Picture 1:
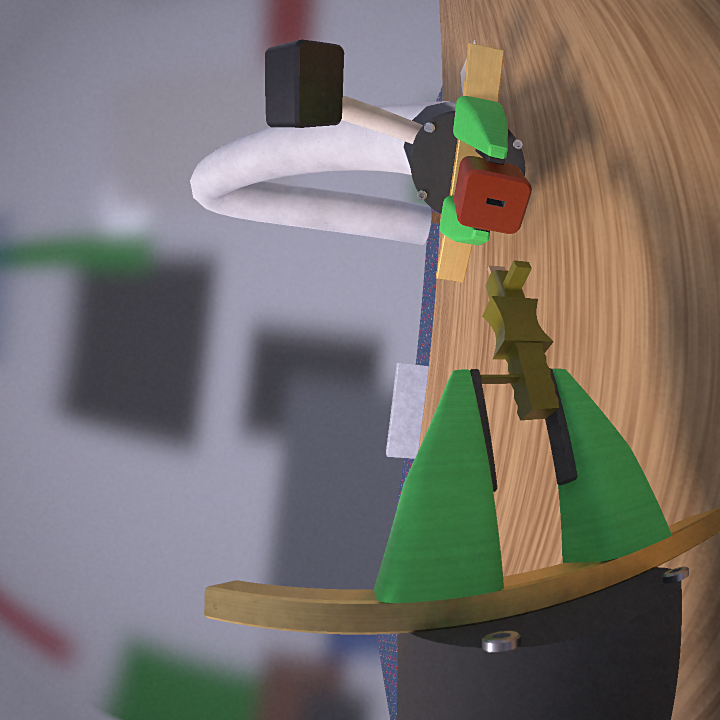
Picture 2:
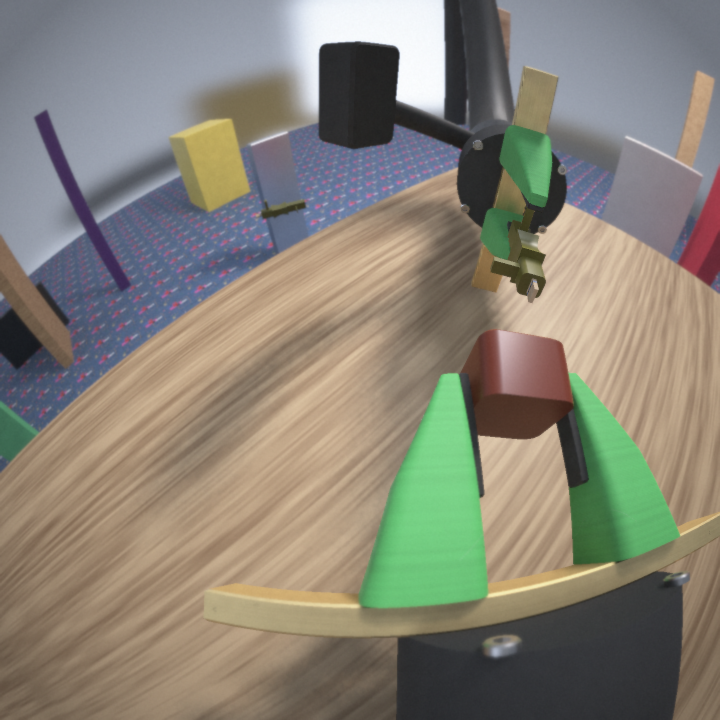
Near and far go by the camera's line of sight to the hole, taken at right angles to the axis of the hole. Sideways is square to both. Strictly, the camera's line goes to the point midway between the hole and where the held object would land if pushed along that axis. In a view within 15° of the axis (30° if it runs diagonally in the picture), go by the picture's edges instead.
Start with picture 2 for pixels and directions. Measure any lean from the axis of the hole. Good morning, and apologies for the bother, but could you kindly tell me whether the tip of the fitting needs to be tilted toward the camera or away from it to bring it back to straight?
Away
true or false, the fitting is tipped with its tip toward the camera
true
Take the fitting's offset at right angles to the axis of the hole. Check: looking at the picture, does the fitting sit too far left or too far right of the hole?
Too far right
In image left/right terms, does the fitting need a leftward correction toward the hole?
Yes
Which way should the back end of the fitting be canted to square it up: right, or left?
It should be canted left.
